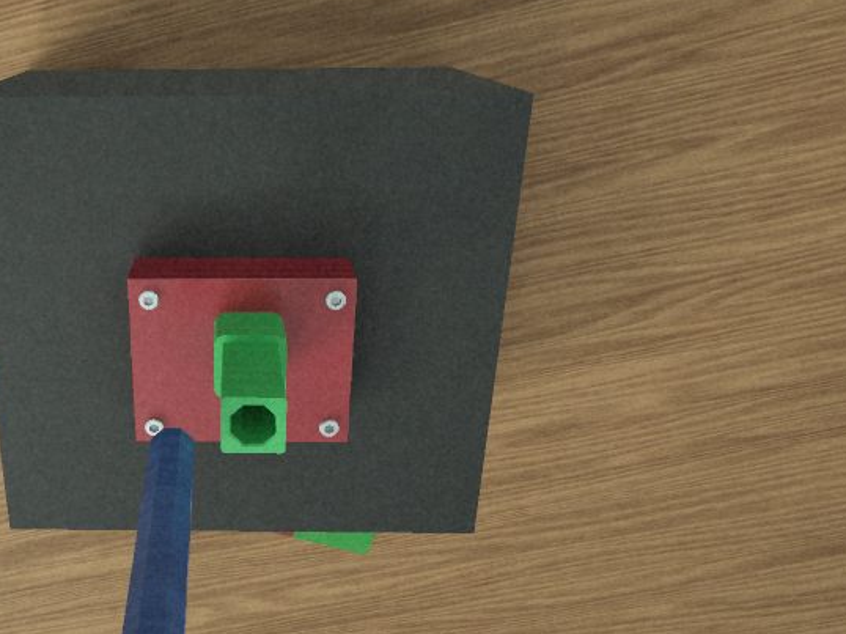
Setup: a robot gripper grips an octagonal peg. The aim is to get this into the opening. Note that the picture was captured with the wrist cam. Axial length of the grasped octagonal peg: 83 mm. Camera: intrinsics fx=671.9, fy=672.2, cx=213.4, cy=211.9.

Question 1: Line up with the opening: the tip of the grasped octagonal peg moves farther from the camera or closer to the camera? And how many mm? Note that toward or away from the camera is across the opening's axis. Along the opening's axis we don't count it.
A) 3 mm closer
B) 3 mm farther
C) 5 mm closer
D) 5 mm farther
C
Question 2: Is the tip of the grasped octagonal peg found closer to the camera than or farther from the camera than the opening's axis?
farther
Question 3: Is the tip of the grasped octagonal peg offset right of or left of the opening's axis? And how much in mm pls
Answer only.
left, 17 mm
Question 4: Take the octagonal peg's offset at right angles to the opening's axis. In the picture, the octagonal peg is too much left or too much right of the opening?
Too much left
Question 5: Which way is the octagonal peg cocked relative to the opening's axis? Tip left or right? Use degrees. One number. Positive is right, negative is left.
-1
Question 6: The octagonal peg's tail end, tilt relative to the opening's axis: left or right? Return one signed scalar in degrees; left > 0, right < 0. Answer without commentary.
-1
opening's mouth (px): x=253, y=425
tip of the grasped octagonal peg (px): x=172, y=446
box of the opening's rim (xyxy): [230, 405, 276, 445]
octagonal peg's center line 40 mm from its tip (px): x=156, y=607
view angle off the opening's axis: 36°
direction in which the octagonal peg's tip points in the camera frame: [0.00, -0.31, 0.95]
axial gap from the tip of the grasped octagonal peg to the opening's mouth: 1 mm
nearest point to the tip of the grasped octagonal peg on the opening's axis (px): x=253, y=429
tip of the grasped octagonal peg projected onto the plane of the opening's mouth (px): x=173, y=442
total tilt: 1°
